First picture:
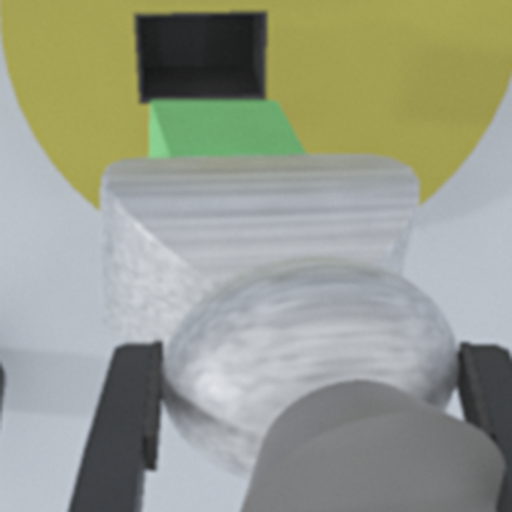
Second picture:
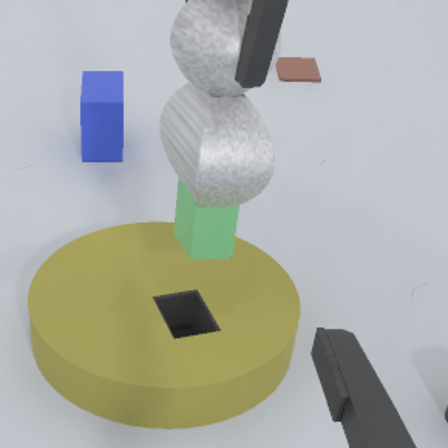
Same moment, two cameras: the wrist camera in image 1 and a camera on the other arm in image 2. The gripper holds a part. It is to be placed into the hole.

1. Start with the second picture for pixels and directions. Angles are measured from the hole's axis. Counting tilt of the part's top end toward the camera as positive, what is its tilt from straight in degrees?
-8.8°

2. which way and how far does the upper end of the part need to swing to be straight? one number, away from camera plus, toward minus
-8.8°

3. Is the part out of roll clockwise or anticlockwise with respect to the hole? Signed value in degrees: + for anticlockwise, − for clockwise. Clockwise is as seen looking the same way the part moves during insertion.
-4.7

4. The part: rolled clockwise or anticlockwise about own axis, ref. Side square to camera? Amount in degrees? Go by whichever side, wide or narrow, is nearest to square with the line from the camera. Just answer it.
anticlockwise, 18.7°

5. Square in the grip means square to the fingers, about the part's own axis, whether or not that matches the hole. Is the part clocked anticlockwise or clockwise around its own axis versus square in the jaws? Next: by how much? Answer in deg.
clockwise, 5.0°

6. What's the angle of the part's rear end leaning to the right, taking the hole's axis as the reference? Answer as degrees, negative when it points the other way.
+1.1

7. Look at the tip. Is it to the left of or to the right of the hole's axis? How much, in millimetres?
right, 3.4 mm

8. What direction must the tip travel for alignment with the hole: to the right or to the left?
left

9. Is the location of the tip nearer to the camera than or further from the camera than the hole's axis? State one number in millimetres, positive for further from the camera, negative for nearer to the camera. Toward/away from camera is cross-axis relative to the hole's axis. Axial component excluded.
+1.1

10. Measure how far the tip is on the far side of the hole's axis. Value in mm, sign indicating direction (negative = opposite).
+1.1
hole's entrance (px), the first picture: [201, 58]
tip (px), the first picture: [210, 137]
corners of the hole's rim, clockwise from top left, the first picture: [138, 17], [263, 15], [262, 96], [142, 99]
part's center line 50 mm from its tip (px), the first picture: [287, 317]
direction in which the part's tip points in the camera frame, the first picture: [-0.24, -0.65, 0.73]
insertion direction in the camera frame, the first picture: [-0.11, -0.60, 0.79]
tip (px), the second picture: [202, 245]
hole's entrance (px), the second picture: [185, 313]
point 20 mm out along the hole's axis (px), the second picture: [189, 264]
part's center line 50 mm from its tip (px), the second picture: [220, 84]
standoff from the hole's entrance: 26.9 mm
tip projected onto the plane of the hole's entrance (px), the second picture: [195, 312]
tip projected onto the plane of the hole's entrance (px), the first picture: [201, 77]

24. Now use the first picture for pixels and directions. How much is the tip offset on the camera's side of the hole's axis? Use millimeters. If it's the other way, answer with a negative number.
-3.5

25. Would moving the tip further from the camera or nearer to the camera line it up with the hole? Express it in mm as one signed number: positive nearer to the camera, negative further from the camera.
+3.5
